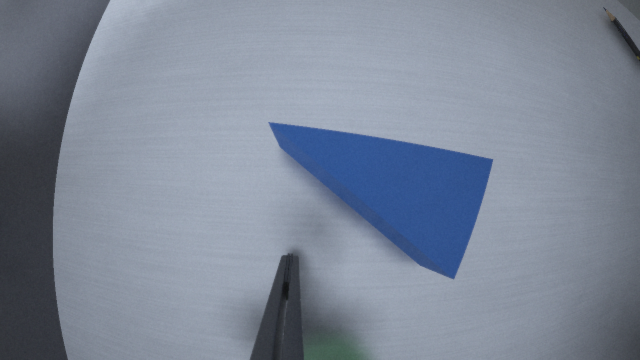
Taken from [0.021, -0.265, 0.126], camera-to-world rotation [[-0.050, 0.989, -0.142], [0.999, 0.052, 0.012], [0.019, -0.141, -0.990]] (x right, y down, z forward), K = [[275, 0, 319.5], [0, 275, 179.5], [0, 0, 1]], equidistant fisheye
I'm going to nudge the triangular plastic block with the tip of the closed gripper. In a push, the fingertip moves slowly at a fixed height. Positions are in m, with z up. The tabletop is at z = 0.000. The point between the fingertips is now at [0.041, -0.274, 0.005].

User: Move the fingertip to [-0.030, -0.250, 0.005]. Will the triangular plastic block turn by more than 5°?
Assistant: Yes
